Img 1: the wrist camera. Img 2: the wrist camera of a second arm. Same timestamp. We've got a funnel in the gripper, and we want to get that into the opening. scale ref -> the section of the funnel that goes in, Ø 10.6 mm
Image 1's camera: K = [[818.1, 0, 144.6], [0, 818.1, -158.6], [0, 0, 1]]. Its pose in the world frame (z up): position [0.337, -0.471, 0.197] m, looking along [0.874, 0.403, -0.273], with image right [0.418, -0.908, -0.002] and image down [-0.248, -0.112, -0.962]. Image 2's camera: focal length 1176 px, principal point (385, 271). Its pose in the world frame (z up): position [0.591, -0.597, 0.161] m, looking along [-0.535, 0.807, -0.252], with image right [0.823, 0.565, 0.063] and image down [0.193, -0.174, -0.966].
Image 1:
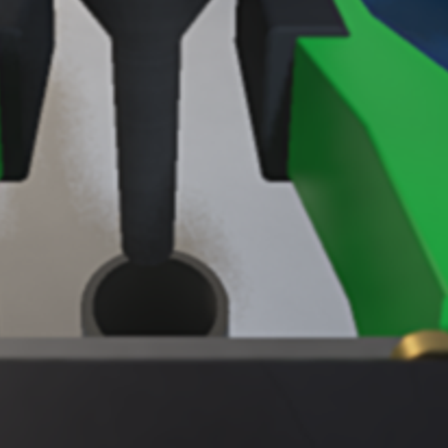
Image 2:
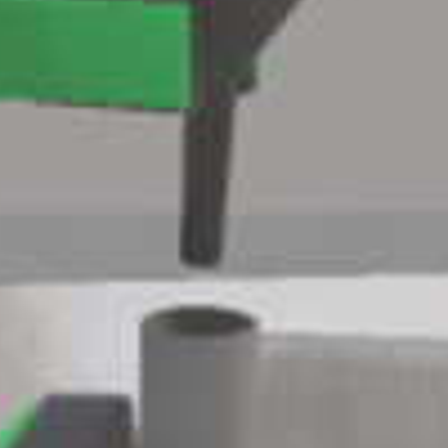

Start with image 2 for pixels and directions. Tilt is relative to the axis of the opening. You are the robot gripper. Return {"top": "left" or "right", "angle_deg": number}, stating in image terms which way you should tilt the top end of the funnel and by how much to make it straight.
{"top": "left", "angle_deg": 2}

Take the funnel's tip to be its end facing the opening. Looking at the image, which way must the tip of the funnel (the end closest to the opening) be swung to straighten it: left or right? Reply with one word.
right

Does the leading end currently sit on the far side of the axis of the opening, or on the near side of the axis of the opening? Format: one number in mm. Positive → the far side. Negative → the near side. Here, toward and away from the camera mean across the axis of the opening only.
1

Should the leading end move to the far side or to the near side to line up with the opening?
Near side

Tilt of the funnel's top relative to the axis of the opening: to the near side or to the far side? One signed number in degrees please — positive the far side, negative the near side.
0
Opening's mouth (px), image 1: (155, 303)
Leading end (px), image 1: (147, 245)
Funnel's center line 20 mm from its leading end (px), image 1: (146, 133)
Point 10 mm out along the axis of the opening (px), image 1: (155, 252)
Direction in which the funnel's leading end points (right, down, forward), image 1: [0.01, 0.97, 0.24]
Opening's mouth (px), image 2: (200, 321)
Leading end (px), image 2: (200, 262)
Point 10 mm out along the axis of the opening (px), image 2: (202, 273)
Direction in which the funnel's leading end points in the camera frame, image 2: [-0.10, 0.96, 0.25]
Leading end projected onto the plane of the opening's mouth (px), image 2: (199, 319)
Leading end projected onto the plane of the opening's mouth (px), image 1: (147, 306)

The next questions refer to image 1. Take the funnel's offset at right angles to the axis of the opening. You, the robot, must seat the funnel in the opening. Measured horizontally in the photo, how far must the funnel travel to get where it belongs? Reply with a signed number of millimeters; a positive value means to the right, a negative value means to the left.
+1 mm
